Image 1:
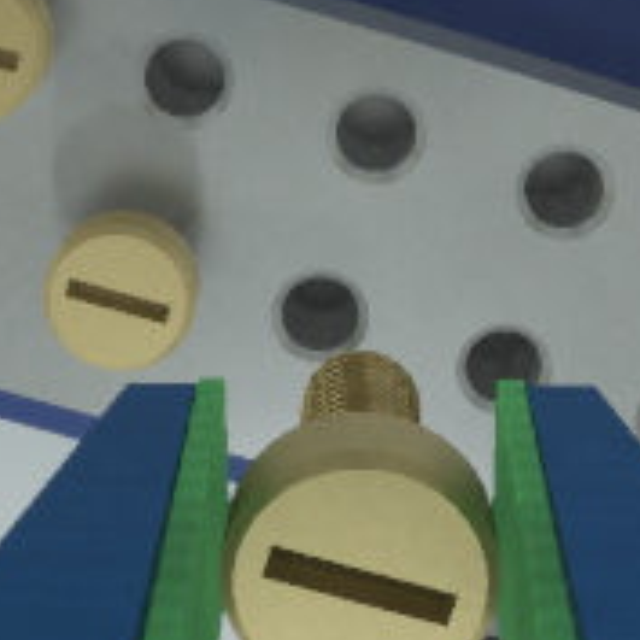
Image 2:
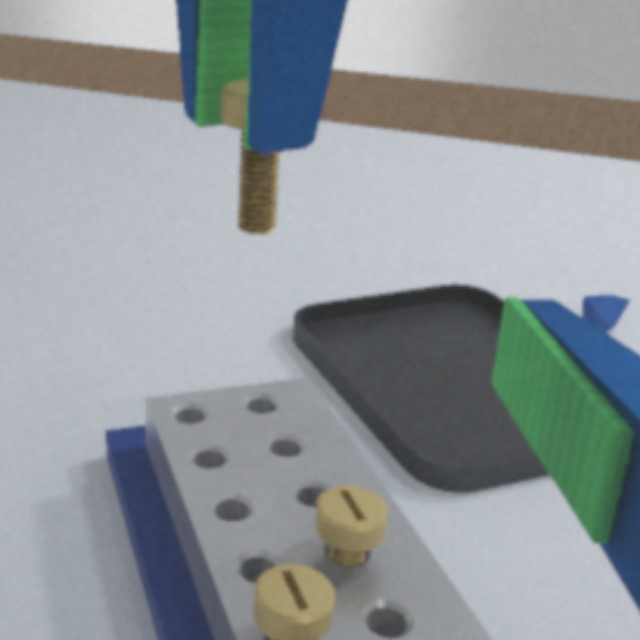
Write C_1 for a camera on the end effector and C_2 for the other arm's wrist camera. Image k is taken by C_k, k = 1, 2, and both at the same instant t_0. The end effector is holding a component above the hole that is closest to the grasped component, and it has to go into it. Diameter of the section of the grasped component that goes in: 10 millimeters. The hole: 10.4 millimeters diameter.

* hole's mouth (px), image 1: (376, 135)
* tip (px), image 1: (361, 402)
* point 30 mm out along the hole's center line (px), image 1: (378, 193)
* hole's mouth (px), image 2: (231, 506)
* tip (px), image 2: (256, 228)
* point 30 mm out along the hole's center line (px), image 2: (234, 421)
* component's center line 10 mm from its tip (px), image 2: (258, 189)
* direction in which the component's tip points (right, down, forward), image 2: [-0.01, 0.88, 0.47]
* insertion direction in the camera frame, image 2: [-0.01, 0.88, 0.47]
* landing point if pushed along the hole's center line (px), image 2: (245, 506)
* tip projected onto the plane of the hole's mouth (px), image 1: (362, 161)
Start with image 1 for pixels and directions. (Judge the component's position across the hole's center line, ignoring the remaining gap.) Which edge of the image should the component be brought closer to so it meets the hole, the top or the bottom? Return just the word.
top
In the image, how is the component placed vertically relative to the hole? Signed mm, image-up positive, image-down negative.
-3.4 mm
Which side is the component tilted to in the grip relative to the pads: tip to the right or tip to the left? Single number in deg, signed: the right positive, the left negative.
0
